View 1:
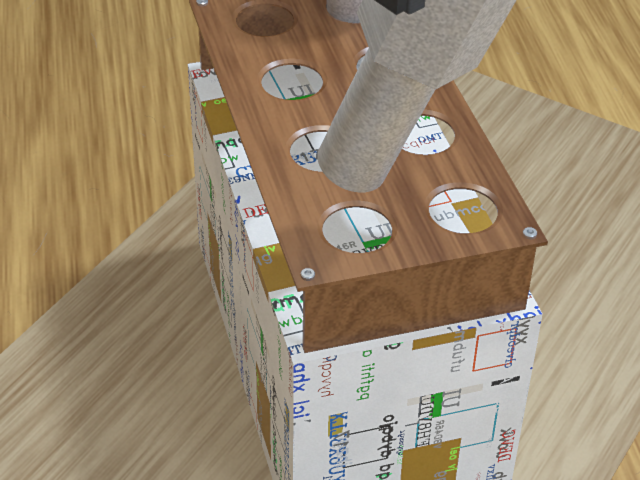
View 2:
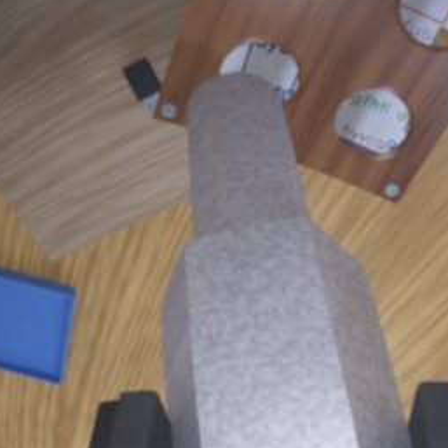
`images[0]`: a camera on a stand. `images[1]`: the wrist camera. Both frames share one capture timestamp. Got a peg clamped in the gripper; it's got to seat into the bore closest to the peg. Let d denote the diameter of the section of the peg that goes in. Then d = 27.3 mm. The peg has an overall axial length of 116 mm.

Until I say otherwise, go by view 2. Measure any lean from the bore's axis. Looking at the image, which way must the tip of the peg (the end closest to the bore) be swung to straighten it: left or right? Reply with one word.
right
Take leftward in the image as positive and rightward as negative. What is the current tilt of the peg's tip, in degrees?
14°
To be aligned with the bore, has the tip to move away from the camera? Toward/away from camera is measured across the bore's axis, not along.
no
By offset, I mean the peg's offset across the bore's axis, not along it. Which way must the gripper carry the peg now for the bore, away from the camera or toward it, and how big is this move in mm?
Toward the camera, 2.2 mm.
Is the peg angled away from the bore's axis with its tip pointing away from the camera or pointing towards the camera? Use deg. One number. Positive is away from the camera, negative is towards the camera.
-14
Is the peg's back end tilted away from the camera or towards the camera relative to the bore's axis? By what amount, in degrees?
14° away
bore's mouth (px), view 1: (357, 227)
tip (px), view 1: (351, 164)
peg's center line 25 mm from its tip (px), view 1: (374, 120)
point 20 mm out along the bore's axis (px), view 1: (359, 188)
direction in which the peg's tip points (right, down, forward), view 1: [-0.32, 0.60, 0.74]
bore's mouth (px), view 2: (258, 78)
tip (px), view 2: (234, 110)
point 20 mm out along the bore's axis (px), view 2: (254, 93)
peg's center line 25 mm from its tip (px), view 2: (242, 162)
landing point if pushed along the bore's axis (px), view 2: (244, 81)
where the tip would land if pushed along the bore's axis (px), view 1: (349, 233)
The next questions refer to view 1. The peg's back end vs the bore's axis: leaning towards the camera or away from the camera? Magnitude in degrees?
7° towards
